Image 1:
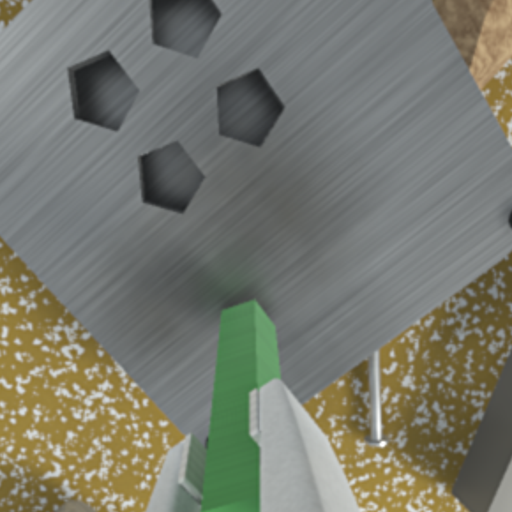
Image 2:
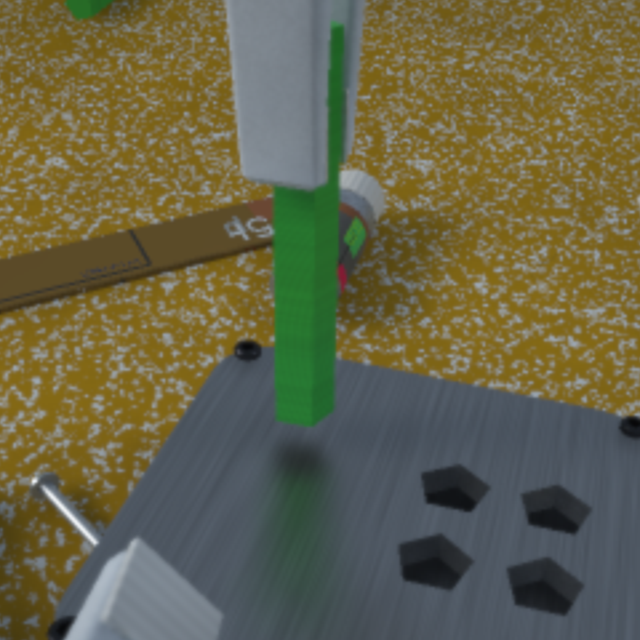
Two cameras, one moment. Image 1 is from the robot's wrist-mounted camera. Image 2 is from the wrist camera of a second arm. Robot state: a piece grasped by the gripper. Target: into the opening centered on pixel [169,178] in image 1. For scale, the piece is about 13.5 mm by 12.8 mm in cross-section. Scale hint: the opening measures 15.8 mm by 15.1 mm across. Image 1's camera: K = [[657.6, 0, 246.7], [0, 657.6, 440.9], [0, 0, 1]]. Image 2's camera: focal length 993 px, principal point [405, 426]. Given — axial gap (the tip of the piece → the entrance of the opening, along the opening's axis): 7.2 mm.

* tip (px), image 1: [245, 326]
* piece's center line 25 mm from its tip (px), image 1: [245, 368]
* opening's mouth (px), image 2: [453, 487]
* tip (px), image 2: [302, 410]
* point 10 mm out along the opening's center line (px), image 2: [459, 452]
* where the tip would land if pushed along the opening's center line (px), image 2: [301, 435]
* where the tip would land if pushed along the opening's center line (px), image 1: [244, 319]

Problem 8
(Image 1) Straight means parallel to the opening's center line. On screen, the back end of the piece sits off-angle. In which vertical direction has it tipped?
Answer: Down

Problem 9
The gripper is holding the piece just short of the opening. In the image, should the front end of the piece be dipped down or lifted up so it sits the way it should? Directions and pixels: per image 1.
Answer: down

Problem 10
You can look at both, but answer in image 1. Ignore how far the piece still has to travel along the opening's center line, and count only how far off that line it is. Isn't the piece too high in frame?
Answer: No

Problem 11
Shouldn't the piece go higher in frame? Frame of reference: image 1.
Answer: Yes

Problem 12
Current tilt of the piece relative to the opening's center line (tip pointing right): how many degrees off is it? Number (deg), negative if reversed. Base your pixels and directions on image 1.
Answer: 2.1

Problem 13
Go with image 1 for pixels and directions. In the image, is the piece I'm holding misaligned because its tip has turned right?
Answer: Yes

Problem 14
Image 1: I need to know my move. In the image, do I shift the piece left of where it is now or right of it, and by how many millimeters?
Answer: Left of it, 17 mm
